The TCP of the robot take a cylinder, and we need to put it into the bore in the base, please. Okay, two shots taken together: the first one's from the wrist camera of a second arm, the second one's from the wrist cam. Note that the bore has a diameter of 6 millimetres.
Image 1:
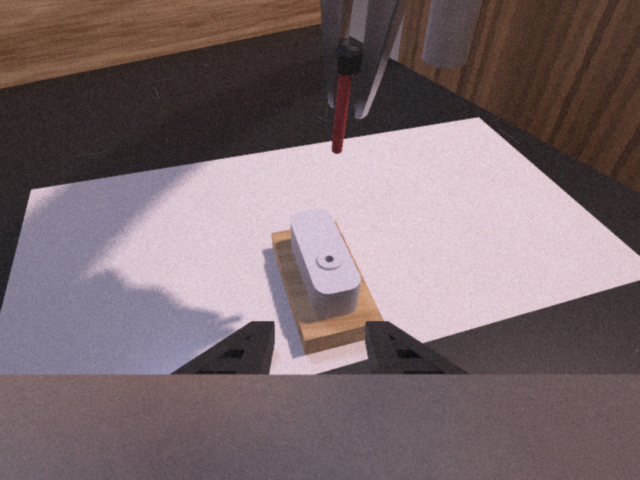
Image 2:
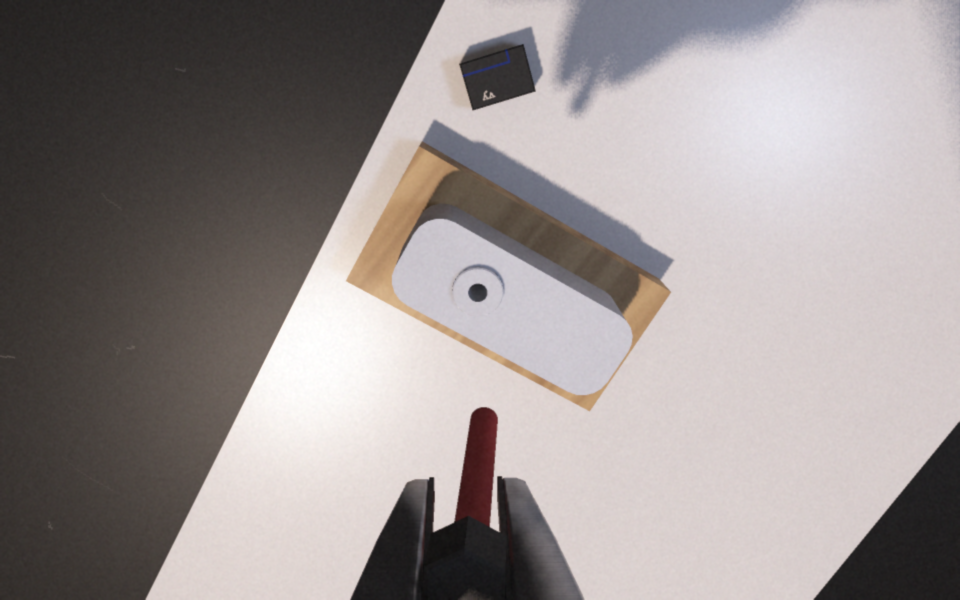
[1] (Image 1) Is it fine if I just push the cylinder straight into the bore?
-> Not yet. Swing the cylinder's rear end 3.2° left and 2.9° away from the camera, pivoting on its leading end. Move the cylinder 1.4 mm left and 1.9 mm towards the camera. Then slide it straight in.
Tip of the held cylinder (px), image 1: (336, 151)
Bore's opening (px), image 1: (329, 258)
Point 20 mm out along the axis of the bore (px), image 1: (330, 236)
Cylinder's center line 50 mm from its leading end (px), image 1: (347, 56)
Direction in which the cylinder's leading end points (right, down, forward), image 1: [-0.07, 0.67, 0.74]
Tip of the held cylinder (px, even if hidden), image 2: (484, 417)
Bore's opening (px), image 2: (477, 292)
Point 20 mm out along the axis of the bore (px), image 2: (478, 313)
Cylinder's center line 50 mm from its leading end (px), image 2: (465, 579)
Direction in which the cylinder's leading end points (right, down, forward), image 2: [0.06, -0.30, 0.95]
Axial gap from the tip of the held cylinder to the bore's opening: 79.6 mm
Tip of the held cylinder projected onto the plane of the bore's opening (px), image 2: (478, 300)
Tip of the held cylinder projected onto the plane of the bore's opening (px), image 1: (331, 256)
